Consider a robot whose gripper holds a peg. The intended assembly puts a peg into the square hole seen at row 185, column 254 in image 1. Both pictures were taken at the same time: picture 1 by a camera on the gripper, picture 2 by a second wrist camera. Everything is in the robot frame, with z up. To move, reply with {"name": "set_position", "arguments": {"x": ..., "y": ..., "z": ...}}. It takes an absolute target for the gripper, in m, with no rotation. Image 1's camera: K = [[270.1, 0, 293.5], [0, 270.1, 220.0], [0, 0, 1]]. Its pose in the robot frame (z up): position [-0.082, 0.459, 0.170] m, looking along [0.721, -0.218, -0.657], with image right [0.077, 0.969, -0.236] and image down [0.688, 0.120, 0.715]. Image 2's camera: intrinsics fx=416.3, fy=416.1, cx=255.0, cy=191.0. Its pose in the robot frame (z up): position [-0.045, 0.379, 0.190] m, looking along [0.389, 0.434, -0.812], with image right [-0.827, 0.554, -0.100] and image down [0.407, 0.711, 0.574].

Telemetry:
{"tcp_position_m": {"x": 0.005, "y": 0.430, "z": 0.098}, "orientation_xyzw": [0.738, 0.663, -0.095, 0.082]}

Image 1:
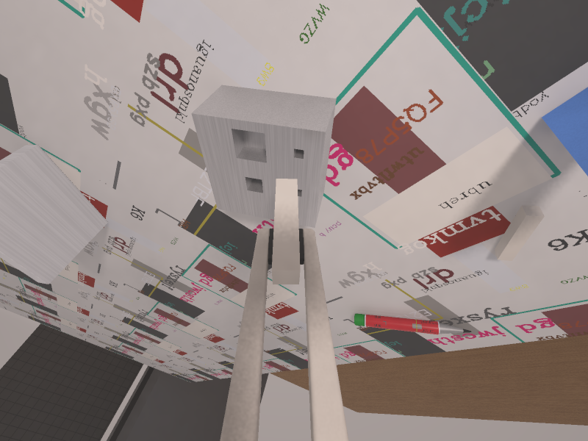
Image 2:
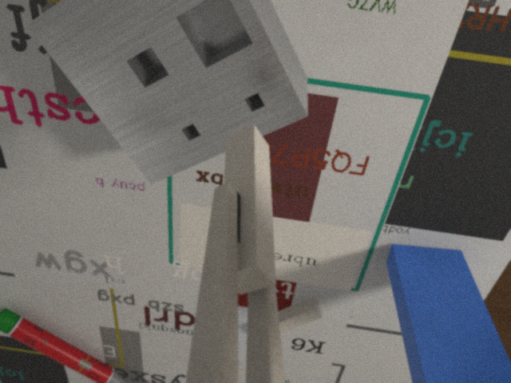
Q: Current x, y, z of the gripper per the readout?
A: {"x": 0.005, "y": 0.430, "z": 0.098}
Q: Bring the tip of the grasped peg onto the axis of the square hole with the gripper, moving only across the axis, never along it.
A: {"name": "set_position", "arguments": {"x": 0.032, "y": 0.397, "z": 0.098}}
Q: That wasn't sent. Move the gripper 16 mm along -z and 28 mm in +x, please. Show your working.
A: Now at {"x": 0.005, "y": 0.430, "z": 0.098}
Move by {"x": 0.028, "y": 0.000, "z": -0.016}
x: 0.005 + 0.028 = 0.033
y: 0.430 + 0.000 = 0.430
z: 0.098 - 0.016 = 0.082
Answer: {"name": "set_position", "arguments": {"x": 0.033, "y": 0.430, "z": 0.082}}
